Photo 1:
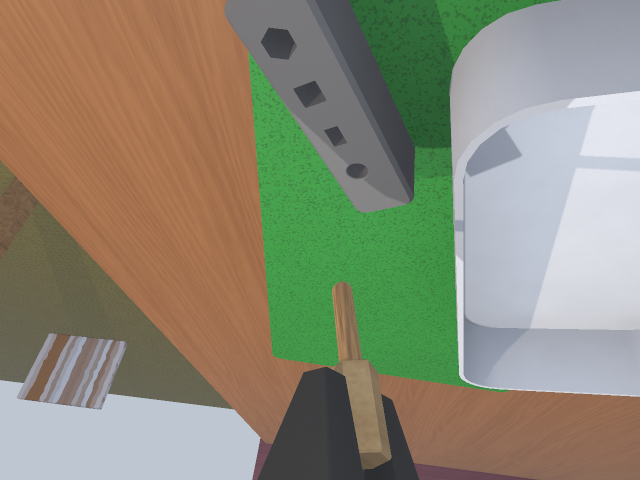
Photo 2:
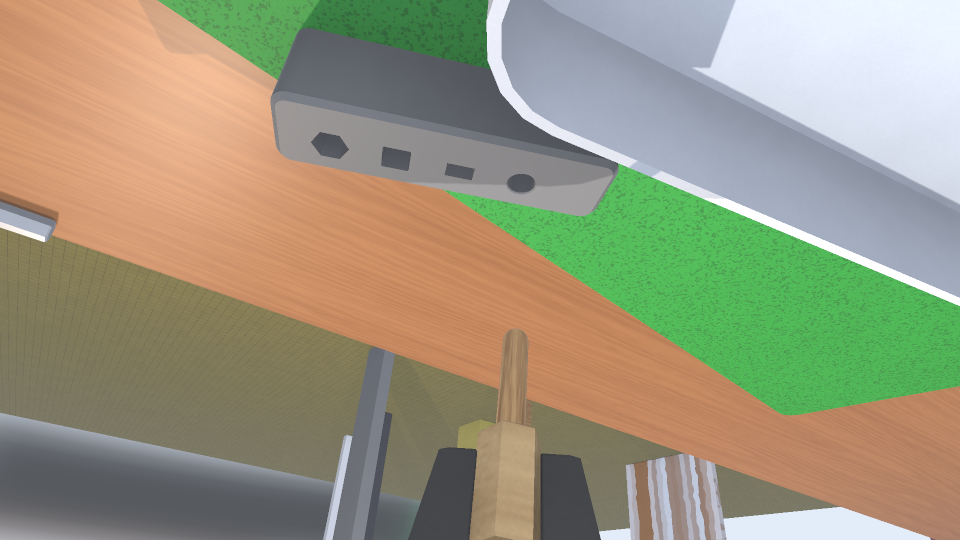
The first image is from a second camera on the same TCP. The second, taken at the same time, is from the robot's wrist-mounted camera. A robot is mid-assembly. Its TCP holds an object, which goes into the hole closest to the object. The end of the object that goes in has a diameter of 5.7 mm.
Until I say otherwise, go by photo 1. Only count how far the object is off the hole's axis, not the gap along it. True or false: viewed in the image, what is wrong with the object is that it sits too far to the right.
False
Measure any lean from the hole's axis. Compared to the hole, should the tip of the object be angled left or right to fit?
Right.
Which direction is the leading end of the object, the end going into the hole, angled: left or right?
left
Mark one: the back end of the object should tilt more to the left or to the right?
left
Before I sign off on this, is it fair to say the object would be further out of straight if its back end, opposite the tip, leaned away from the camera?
No
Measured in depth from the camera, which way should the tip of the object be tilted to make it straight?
Toward the camera
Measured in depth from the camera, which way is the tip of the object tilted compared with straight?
Away from the camera
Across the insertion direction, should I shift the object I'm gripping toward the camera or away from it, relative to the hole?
I should shift it toward the camera.
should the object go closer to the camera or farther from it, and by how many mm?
closer to the camera, 0.8 mm
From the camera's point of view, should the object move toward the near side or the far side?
Toward the near side.
